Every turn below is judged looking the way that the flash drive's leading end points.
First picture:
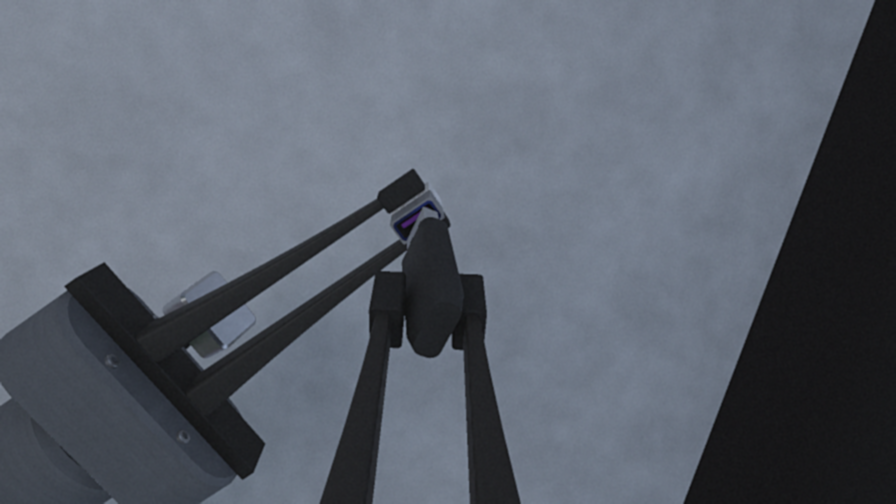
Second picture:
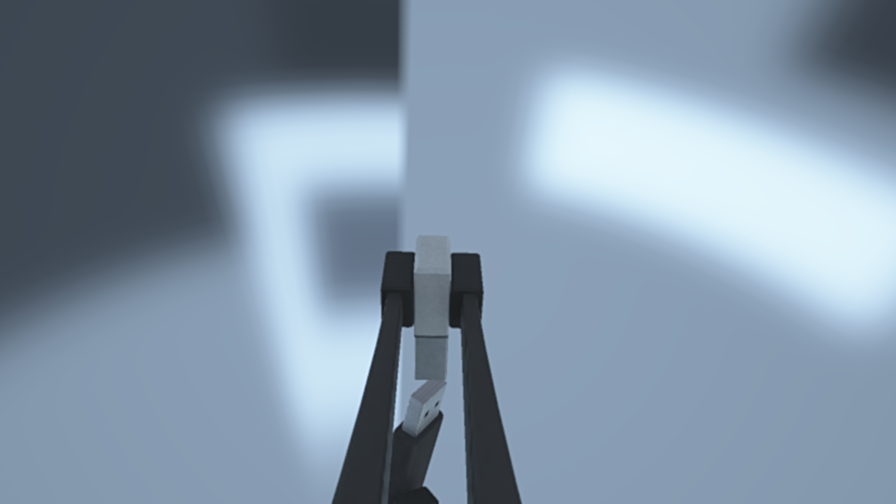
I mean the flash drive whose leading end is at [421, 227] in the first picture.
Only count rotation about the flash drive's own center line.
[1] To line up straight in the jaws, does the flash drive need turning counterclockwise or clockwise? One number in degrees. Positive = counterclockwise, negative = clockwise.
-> 23
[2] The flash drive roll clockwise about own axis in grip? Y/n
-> yes
